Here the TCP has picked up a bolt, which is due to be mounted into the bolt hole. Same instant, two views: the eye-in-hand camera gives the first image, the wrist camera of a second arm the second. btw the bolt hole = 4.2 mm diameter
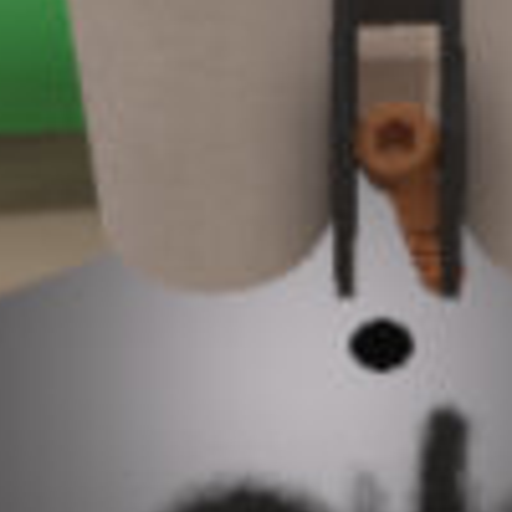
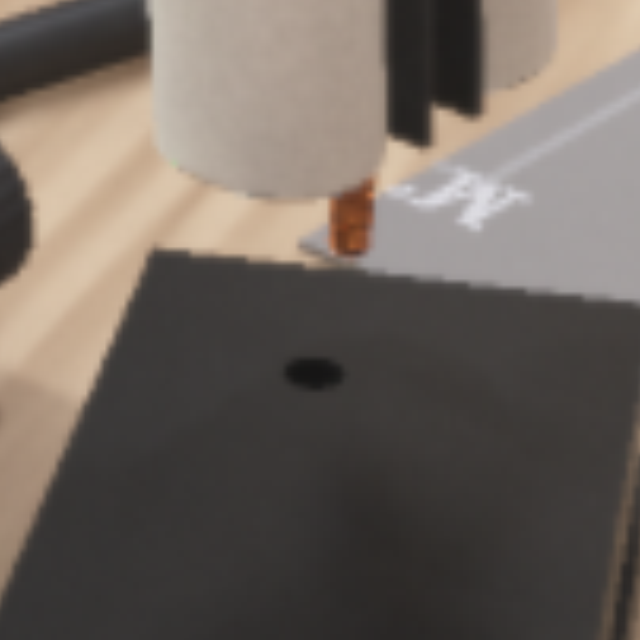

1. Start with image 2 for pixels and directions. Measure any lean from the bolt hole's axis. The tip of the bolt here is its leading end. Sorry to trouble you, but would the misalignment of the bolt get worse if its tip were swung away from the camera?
Yes
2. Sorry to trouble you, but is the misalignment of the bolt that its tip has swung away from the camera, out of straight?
Yes
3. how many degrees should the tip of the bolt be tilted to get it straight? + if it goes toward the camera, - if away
+15°
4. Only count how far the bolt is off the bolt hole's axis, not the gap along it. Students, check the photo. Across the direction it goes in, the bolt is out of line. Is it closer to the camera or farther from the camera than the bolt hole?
Farther
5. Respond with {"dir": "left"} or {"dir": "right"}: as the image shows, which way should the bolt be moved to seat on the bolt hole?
{"dir": "left"}
